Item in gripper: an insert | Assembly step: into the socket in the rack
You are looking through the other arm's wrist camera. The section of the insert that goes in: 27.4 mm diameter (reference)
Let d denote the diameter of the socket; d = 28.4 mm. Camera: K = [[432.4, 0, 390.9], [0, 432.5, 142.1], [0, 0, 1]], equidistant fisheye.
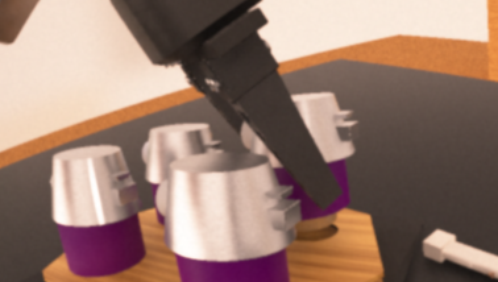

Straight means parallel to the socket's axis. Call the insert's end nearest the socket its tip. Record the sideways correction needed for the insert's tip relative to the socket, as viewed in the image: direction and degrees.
Left, 4°

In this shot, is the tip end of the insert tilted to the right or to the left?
It's tilted to the right.

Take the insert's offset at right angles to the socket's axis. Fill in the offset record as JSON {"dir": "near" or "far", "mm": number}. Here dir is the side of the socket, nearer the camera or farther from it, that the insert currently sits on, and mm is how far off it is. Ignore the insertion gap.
{"dir": "near", "mm": 5}

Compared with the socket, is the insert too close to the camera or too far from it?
Too close
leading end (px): [310, 220]
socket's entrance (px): [311, 230]
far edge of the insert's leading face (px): [310, 211]
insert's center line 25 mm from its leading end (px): [303, 172]
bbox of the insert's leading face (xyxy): [285, 211, 336, 231]
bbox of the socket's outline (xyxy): [283, 221, 338, 241]
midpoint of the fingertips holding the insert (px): [308, 186]
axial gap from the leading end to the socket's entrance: 8 mm
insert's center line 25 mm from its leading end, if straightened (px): [306, 172]
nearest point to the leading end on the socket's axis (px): [309, 217]
